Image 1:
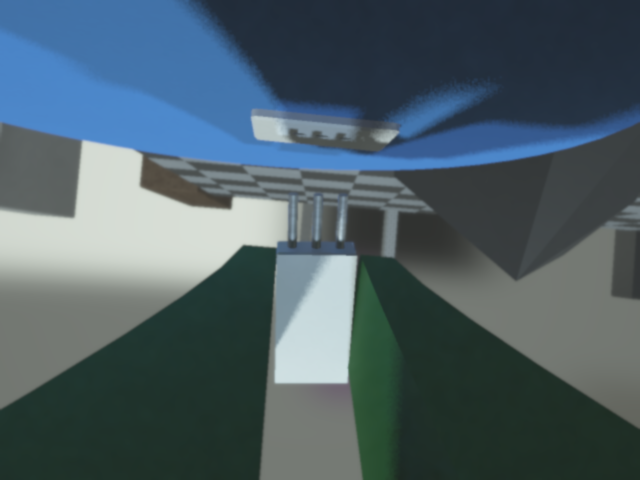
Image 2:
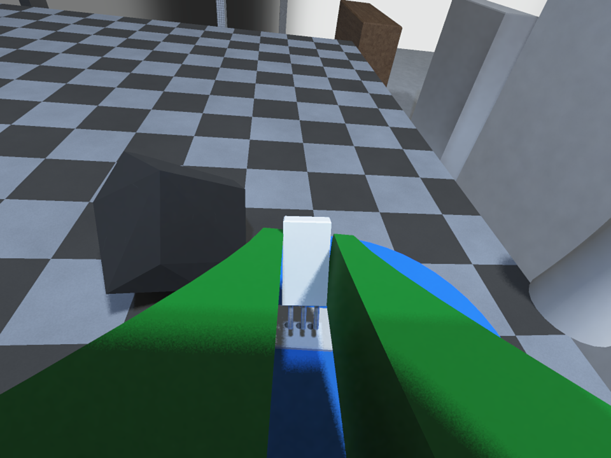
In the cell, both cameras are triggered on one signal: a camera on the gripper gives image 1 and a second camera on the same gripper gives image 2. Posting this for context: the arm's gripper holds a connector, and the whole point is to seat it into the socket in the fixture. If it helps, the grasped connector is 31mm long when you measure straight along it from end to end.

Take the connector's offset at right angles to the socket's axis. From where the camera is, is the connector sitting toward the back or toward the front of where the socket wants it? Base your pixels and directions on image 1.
front
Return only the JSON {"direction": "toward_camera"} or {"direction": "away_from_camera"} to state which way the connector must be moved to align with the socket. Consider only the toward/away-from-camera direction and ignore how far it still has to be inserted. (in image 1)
{"direction": "away_from_camera"}
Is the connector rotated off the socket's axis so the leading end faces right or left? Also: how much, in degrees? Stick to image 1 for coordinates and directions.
Left, 2°
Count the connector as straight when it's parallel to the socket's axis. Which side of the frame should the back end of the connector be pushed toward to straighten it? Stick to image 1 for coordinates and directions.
Left
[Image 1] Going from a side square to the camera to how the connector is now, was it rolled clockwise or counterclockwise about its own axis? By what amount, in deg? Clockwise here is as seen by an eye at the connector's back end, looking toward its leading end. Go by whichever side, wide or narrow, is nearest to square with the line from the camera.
Clockwise, 4°
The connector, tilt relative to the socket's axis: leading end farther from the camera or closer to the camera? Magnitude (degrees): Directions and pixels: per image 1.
Closer, 25°
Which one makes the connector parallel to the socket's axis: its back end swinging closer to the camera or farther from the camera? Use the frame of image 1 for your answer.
Closer
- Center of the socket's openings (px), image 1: (321, 136)
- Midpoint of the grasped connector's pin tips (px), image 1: (318, 194)
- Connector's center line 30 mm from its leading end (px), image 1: (310, 369)
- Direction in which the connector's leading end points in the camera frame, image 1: [0.04, -0.92, -0.40]
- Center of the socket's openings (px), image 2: (299, 325)
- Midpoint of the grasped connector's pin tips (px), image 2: (303, 328)
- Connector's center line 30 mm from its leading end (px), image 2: (307, 223)
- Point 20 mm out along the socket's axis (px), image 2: (306, 285)
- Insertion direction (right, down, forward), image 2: [-0.11, 0.74, 0.66]
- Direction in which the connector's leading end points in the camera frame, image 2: [-0.03, 0.96, 0.29]
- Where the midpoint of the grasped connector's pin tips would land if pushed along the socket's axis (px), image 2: (299, 345)
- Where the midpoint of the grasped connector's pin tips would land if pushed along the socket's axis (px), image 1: (324, 126)
